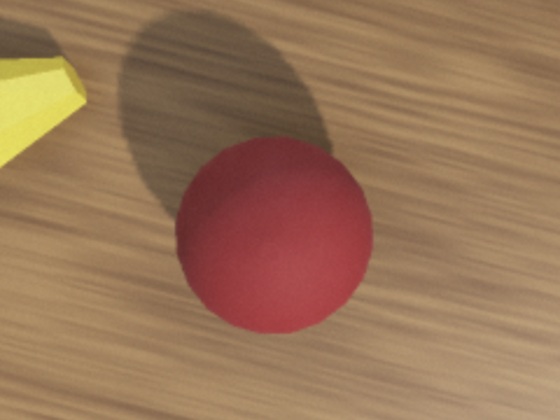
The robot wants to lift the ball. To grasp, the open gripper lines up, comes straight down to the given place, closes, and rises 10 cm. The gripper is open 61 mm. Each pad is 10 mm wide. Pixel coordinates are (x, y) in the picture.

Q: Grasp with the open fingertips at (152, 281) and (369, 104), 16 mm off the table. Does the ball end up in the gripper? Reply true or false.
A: true
